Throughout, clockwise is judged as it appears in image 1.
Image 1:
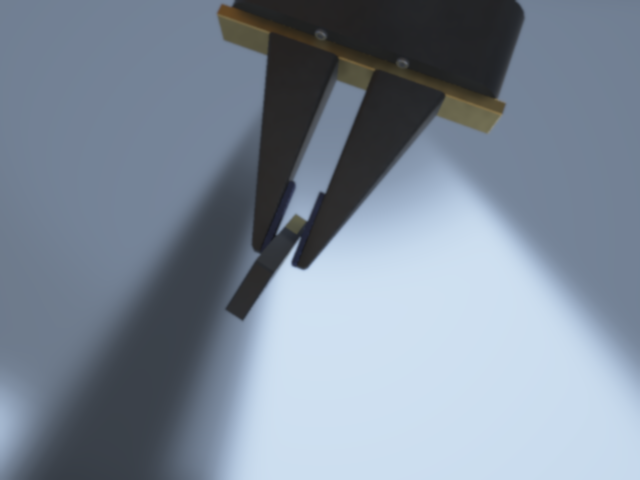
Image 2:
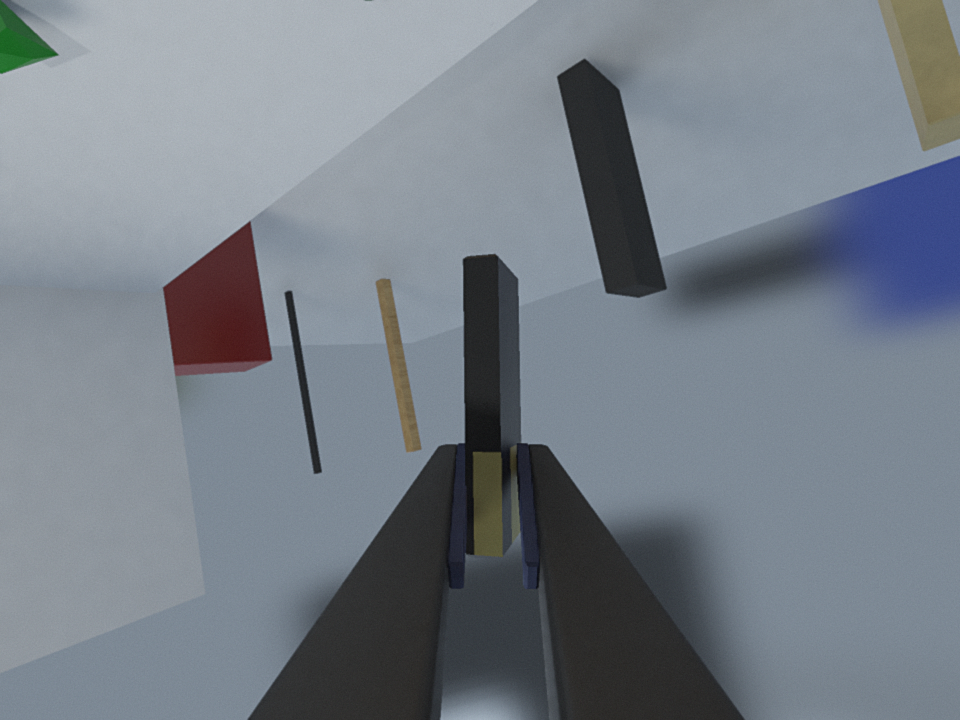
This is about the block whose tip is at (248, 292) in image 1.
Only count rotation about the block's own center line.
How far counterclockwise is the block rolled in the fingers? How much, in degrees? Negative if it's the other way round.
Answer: -14
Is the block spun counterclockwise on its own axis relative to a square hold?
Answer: No
